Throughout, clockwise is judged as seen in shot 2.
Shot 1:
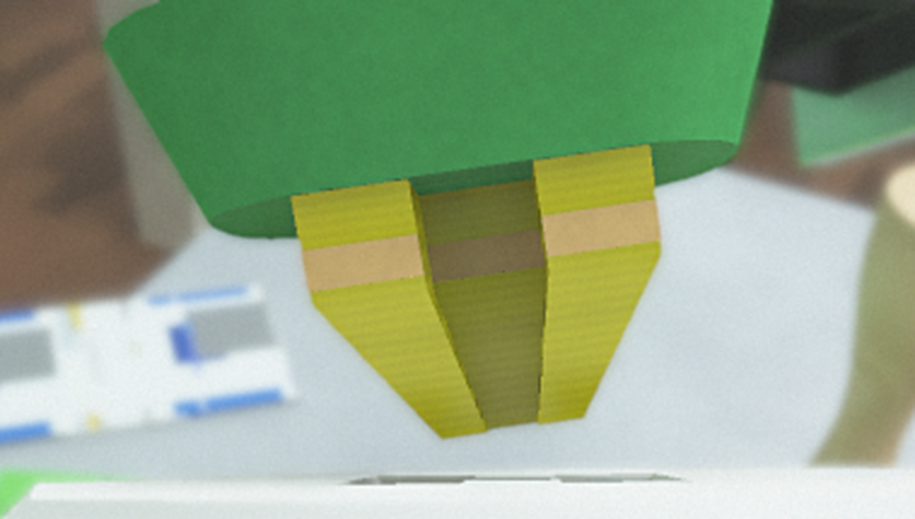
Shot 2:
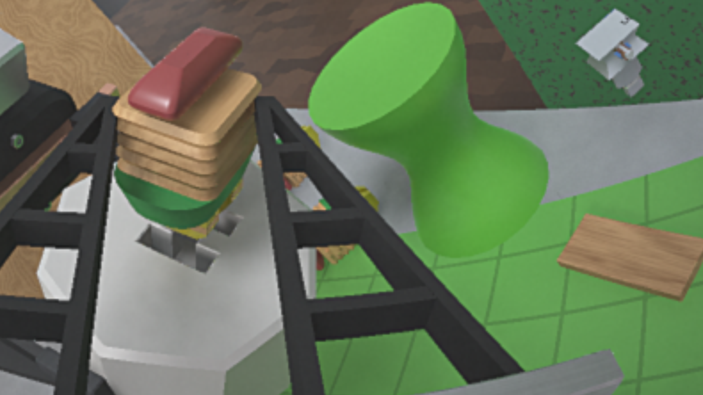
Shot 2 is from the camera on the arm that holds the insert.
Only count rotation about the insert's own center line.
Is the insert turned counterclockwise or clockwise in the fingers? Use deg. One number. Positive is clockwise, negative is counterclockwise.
+29
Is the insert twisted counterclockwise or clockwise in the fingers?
Clockwise
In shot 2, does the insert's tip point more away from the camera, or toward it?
Away
